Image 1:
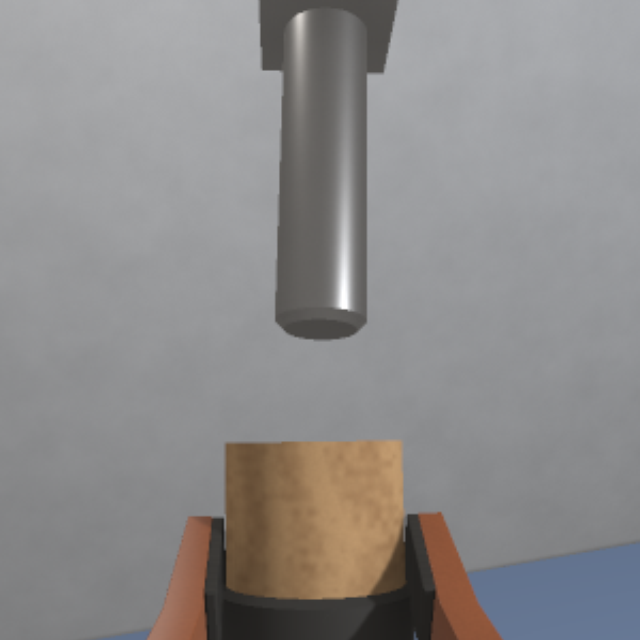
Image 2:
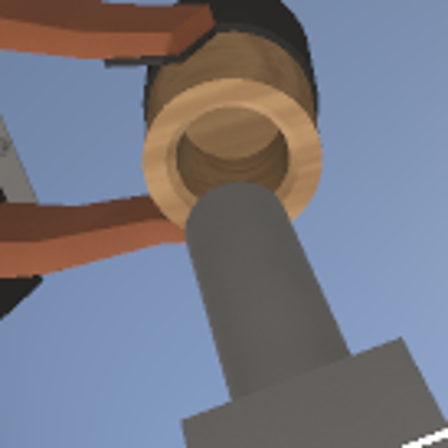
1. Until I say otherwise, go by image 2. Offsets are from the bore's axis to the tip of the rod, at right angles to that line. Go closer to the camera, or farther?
Closer.
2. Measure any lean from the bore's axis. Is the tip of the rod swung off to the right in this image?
No.
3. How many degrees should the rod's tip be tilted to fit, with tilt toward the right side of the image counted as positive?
8.7°
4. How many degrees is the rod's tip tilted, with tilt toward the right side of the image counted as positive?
-8.7°
